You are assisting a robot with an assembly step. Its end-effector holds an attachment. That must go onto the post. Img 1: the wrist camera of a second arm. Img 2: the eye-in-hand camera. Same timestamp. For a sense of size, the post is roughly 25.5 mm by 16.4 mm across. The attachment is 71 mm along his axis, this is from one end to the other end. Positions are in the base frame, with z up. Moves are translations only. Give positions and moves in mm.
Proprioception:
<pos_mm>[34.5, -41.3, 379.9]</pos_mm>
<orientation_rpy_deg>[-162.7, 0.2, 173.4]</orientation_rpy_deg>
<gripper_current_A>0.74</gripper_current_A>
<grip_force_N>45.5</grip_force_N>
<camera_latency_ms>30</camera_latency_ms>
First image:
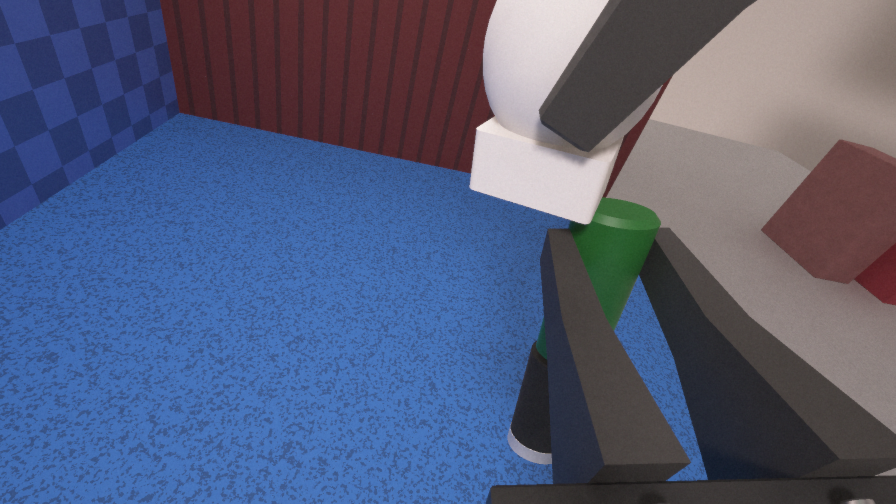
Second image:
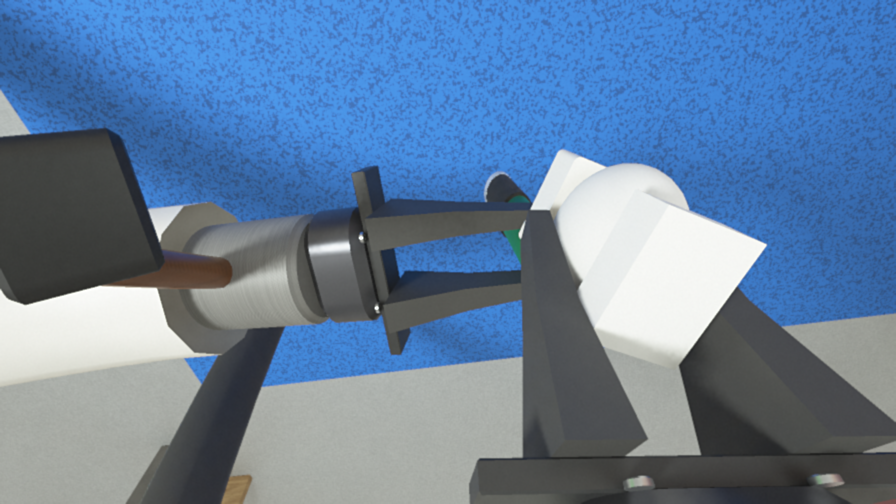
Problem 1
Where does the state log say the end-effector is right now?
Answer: [34.5, -41.3, 379.9]
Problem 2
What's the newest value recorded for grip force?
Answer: 45.5 N
